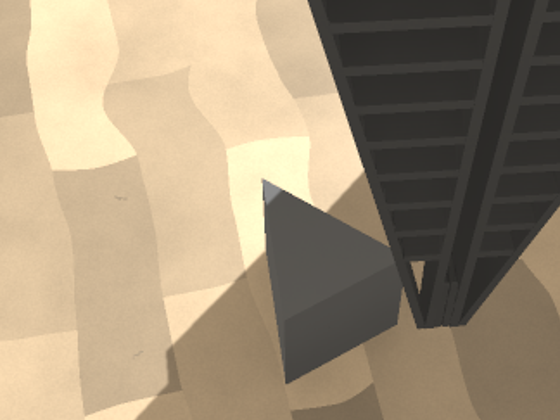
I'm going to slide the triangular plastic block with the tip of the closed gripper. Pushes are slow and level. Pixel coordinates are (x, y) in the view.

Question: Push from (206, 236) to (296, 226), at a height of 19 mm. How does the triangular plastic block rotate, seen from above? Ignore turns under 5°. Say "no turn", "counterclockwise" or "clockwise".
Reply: clockwise
